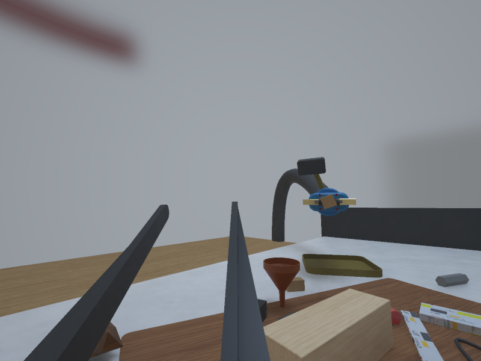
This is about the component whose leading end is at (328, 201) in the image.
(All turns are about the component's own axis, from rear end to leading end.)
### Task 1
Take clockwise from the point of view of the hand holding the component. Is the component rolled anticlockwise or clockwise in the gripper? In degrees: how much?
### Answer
20° clockwise
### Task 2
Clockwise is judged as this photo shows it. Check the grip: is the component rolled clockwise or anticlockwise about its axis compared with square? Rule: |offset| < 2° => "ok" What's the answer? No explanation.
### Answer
Anticlockwise
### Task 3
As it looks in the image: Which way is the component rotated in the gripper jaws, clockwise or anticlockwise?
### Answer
Anticlockwise
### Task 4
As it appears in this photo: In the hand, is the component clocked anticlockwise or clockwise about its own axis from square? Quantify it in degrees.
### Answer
20° anticlockwise
